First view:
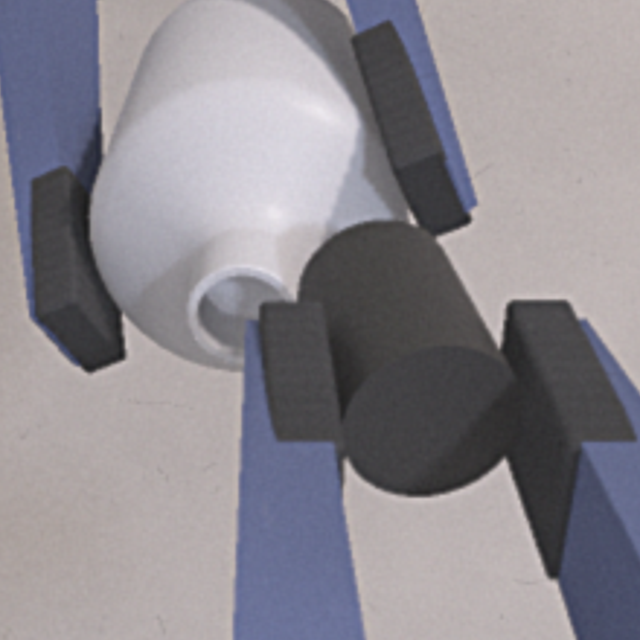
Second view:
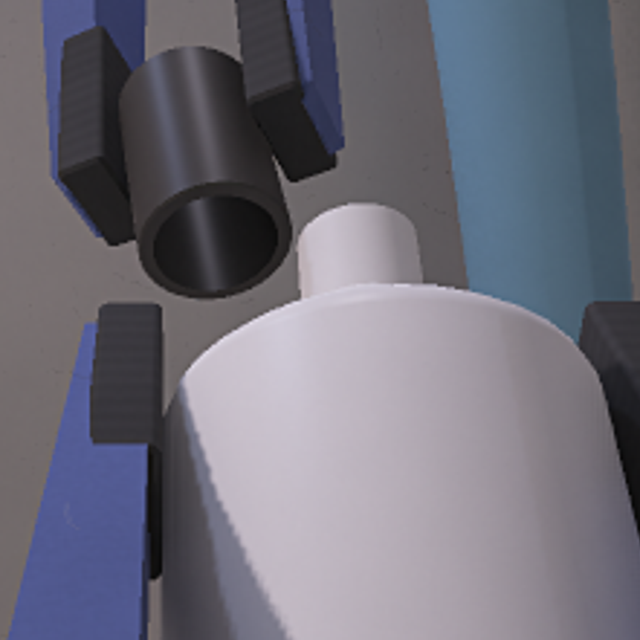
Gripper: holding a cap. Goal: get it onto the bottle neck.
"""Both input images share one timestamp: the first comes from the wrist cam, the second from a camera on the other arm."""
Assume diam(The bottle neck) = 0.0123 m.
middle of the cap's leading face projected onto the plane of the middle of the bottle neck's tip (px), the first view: (373, 282)
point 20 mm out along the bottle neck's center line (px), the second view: (341, 109)

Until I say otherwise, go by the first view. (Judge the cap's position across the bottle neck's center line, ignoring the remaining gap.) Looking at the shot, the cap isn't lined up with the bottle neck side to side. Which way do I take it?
Left

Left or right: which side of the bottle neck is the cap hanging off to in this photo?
right
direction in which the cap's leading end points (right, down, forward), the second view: [0.10, 0.73, -0.67]

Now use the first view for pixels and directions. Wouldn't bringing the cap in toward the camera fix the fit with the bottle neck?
No

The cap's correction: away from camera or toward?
Away from the camera.
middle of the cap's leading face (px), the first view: (374, 288)
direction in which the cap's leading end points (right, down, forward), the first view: [-0.08, -0.54, 0.84]
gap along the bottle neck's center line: 1 mm

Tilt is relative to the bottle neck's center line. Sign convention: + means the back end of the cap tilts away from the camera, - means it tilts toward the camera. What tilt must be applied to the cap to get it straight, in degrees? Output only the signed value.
-4

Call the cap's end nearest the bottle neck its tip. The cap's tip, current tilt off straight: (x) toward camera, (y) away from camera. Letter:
x
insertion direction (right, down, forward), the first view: [0.07, -0.49, 0.87]
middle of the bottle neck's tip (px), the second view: (356, 242)
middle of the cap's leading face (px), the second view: (215, 244)
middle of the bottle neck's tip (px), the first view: (242, 316)
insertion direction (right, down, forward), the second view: [-0.01, 0.81, -0.58]
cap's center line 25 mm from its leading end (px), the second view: (187, 106)
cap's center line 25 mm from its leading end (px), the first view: (433, 424)
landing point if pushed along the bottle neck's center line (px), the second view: (216, 255)
